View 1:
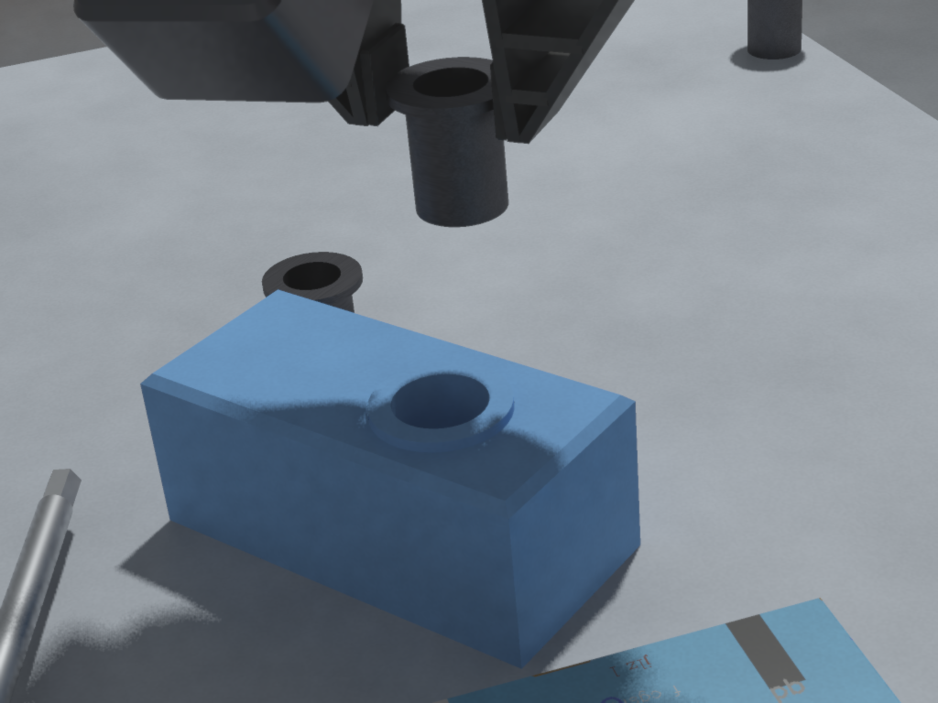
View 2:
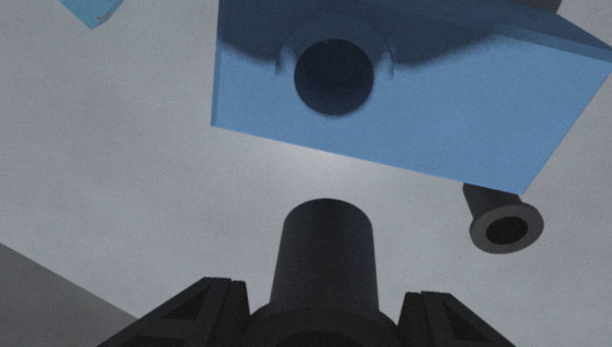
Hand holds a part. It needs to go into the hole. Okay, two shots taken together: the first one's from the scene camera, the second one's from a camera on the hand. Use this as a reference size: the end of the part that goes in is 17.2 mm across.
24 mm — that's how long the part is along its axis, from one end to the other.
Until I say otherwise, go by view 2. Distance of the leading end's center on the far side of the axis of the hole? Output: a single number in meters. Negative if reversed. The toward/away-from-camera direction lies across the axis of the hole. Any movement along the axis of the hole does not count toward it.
0.017

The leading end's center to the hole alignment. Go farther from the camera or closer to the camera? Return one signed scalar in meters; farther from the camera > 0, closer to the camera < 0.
-0.017
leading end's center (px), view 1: (462, 205)
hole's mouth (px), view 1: (440, 400)
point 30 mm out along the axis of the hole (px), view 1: (424, 259)
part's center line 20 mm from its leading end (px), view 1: (452, 105)
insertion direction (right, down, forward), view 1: [0.08, 0.85, 0.52]
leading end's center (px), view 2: (327, 232)
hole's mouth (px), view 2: (333, 79)
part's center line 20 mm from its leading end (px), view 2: (322, 328)
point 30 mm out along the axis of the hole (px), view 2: (329, 150)
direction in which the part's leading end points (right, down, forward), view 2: [0.08, -0.59, 0.80]
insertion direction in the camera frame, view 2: [0.08, -0.59, 0.80]
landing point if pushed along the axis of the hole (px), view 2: (331, 143)
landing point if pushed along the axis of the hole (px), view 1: (476, 353)

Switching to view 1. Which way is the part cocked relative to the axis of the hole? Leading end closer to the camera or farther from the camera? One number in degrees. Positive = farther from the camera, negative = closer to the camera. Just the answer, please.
0
